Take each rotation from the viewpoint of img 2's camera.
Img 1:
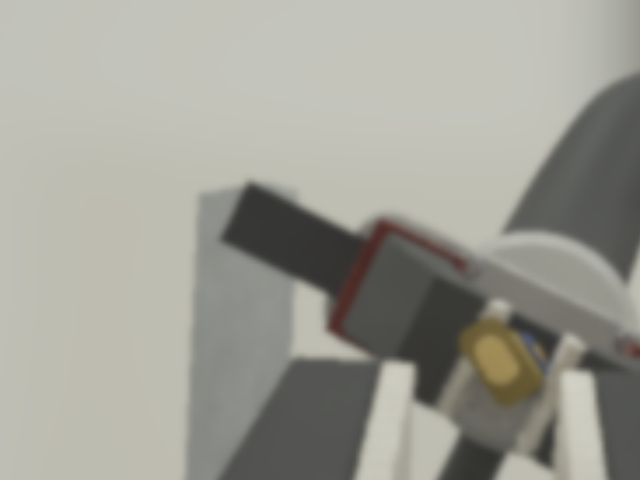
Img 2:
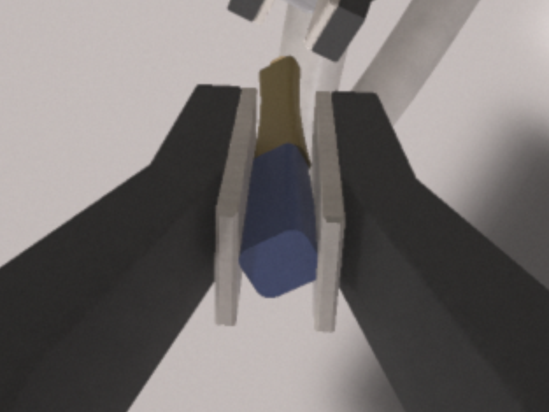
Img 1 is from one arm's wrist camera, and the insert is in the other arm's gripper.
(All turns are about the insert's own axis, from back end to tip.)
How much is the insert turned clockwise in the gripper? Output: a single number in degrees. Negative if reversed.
-30.6
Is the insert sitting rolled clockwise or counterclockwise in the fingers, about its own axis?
Counterclockwise
